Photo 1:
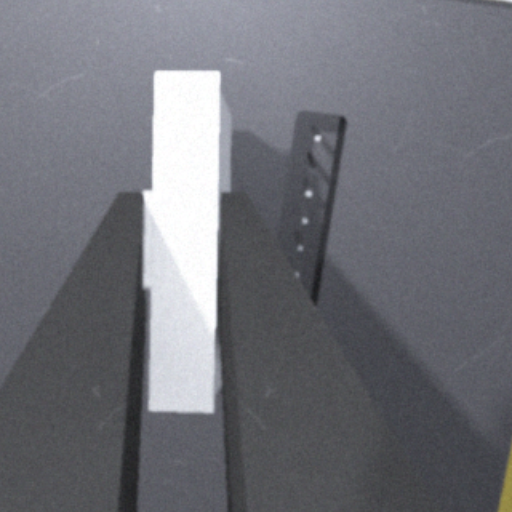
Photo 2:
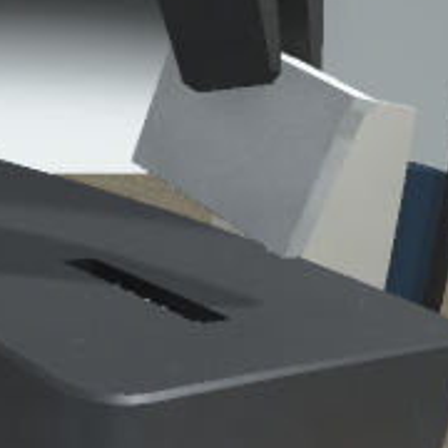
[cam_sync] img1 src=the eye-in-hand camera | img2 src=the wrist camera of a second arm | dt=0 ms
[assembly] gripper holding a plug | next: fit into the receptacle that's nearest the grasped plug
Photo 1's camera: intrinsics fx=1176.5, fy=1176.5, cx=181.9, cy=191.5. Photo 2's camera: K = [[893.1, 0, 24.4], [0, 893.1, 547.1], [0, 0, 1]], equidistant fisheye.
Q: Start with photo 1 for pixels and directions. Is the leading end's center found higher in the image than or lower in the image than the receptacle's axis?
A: higher
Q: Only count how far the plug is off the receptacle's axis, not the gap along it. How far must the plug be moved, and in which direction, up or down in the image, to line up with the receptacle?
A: 2.1 mm down
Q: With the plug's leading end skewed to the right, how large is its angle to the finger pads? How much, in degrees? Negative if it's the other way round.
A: 6
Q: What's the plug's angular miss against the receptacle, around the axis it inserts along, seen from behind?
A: 8 degrees counterclockwise
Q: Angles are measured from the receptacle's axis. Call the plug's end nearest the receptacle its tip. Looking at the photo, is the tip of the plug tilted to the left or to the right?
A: To the right.
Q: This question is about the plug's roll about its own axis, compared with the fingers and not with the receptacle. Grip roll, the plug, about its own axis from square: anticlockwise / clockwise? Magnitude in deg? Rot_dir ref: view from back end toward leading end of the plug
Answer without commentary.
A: clockwise, 1°
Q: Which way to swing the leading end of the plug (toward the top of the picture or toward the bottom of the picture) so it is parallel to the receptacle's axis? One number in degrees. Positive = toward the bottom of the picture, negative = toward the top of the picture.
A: -15
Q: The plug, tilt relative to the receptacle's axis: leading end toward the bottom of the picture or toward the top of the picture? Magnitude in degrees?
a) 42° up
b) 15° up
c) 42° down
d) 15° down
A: d
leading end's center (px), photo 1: [204, 244]
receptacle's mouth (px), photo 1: [302, 237]
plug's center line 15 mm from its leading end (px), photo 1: [195, 242]
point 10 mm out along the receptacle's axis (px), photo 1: [306, 254]
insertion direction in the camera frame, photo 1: [0.05, -0.20, 0.98]
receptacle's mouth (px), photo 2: [139, 287]
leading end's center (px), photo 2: [212, 205]
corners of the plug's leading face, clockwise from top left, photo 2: [129, 161], [153, 161], [303, 258], [280, 259]
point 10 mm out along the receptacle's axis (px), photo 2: [145, 229]
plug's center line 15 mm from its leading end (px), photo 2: [243, 128]
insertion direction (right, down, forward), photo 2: [-0.05, 0.84, 0.54]
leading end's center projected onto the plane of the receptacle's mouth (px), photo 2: [203, 281]
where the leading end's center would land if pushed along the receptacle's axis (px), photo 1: [207, 222]
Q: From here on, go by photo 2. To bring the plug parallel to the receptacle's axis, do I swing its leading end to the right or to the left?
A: right
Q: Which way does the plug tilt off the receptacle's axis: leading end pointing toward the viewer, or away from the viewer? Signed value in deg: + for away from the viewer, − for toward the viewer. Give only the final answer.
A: 8
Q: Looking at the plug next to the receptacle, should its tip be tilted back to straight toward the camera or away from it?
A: Its tip should be tilted back toward the camera.
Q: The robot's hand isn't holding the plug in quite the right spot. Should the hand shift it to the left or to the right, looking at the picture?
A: It should shift it to the left.
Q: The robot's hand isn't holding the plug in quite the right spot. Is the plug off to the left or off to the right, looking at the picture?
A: It's off to the right.
